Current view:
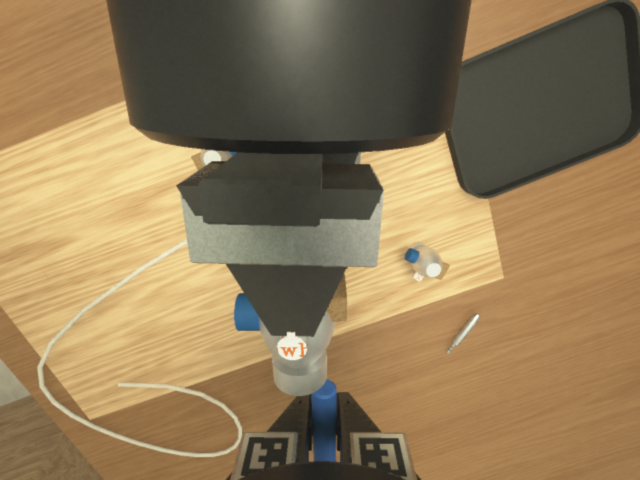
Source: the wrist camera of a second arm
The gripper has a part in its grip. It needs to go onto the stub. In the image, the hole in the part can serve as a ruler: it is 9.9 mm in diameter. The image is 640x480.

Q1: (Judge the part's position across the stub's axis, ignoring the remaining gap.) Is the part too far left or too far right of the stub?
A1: left
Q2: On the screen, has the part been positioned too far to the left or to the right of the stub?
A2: It has been positioned too far to the left.
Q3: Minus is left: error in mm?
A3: -8.3 mm
